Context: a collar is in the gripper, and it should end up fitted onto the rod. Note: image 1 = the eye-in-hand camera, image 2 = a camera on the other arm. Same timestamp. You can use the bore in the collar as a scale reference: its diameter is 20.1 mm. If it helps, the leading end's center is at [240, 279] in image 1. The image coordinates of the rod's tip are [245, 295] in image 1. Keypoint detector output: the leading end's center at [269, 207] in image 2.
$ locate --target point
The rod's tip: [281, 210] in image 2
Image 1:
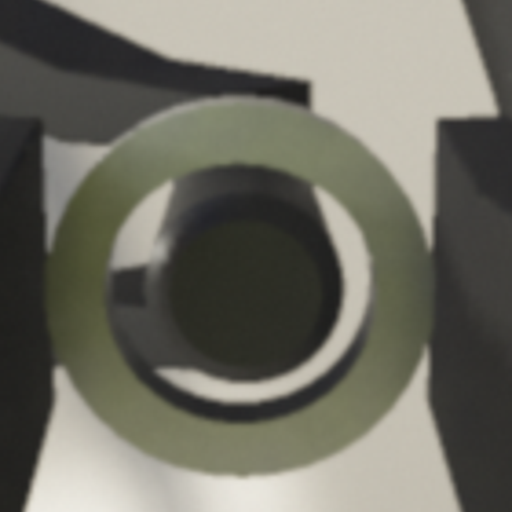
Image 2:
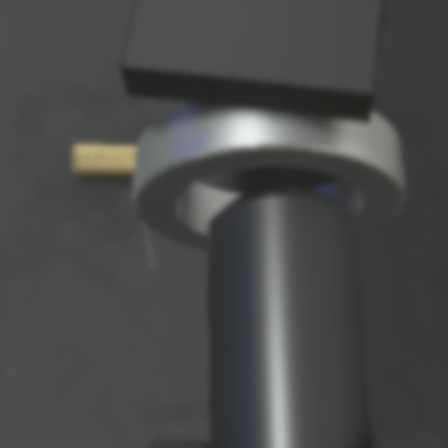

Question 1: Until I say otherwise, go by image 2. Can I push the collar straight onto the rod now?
Yes. It's lined up and straight, so push it straight on.
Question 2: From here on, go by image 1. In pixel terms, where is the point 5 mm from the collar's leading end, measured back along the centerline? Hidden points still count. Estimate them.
[240, 293]
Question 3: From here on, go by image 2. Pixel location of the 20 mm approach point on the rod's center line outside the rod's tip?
[276, 51]
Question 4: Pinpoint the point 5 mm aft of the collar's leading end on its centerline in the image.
[268, 165]
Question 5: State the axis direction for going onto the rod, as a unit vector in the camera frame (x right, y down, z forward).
[0.05, 0.93, -0.37]
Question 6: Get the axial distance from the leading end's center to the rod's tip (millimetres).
0 mm
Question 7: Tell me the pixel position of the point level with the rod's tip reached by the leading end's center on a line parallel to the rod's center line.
[269, 209]
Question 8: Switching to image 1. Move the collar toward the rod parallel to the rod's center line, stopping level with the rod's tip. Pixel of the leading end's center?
[240, 278]
